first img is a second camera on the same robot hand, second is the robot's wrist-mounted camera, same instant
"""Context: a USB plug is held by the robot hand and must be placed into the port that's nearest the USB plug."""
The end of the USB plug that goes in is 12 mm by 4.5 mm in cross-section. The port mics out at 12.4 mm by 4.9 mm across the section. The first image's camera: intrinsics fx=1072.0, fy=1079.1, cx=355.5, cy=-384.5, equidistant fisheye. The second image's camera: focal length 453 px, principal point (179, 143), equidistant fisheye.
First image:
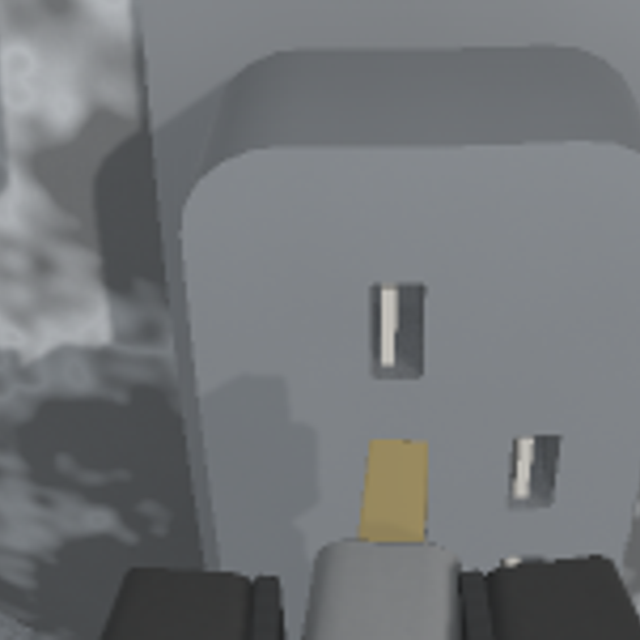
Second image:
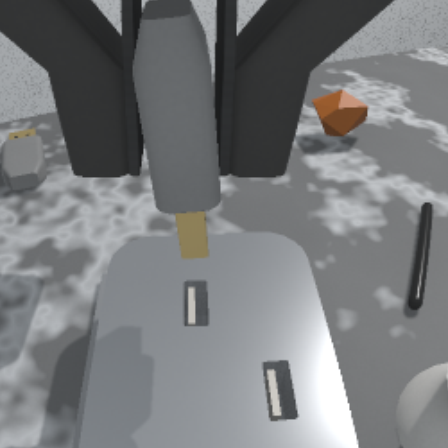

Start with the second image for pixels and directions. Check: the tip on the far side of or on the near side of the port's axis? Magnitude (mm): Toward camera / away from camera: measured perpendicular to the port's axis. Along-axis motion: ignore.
0.7 mm to the near side
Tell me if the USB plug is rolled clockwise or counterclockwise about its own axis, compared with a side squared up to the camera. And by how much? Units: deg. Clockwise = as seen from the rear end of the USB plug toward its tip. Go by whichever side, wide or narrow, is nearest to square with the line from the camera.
3.0° clockwise
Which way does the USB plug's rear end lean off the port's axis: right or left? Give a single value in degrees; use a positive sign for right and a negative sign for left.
-3.6
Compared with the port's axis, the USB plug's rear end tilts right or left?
left
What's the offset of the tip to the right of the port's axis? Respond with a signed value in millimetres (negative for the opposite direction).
0.1
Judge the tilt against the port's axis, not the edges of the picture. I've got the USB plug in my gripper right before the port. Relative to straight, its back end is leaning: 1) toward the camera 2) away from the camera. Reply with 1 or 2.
1
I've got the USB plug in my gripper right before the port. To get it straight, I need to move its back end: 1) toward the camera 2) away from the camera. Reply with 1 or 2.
2
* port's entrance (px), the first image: (397, 333)
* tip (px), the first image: (399, 484)
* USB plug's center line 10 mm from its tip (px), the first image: (390, 579)
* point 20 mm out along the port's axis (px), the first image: (398, 485)
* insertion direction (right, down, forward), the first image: [0.03, -0.04, 1.00]
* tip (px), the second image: (194, 234)
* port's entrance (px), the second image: (195, 302)
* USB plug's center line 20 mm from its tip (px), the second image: (182, 136)
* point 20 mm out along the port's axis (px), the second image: (193, 228)
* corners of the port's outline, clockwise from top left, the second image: (183, 280), (206, 280), (209, 325), (184, 326)
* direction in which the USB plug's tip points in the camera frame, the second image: [0.11, 0.84, 0.52]
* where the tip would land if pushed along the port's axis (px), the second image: (196, 305)
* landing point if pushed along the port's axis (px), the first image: (398, 338)
